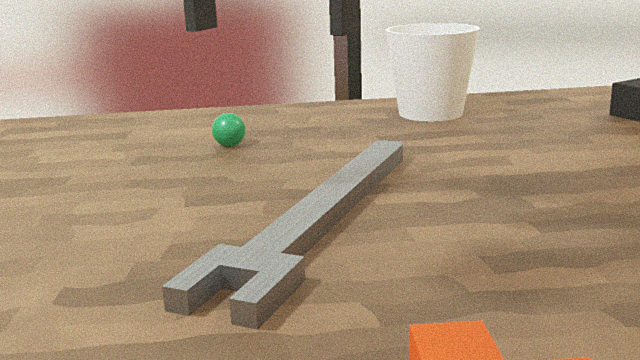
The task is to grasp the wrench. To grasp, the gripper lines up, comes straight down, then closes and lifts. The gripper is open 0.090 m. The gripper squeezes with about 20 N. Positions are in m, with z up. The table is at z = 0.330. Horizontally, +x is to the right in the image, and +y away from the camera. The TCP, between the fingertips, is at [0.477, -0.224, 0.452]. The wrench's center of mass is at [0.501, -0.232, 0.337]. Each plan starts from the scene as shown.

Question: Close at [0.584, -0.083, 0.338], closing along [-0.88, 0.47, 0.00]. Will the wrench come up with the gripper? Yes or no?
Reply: No

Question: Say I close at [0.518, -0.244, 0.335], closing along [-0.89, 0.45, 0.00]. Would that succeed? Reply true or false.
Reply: true

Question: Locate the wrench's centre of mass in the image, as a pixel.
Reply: [315, 214]

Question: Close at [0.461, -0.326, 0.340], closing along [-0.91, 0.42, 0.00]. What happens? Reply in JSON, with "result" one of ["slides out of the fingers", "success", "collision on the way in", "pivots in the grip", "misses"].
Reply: {"result": "pivots in the grip"}

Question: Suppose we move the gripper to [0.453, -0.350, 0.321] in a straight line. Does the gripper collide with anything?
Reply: Yes.

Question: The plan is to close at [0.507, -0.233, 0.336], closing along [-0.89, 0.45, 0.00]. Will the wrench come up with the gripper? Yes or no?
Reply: Yes

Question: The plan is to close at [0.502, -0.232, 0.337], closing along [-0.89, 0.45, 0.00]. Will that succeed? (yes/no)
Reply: yes

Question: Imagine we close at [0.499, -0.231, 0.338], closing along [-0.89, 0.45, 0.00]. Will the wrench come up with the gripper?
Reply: Yes

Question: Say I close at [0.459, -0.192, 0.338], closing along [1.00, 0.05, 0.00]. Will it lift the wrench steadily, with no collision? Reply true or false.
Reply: false

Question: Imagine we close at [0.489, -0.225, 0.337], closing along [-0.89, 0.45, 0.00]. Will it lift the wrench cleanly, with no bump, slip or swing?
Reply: Yes.
